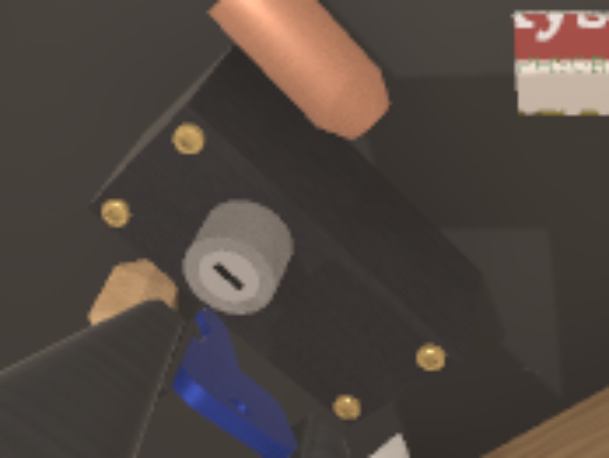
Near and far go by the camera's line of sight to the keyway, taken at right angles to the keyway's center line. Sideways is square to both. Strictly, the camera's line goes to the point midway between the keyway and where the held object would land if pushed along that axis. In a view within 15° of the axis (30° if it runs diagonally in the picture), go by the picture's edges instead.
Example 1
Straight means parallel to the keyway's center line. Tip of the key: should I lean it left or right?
Right.

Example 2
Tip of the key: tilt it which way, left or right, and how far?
13° to the right

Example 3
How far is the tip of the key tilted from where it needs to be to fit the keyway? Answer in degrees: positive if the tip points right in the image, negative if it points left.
-13°

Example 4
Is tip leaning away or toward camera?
away
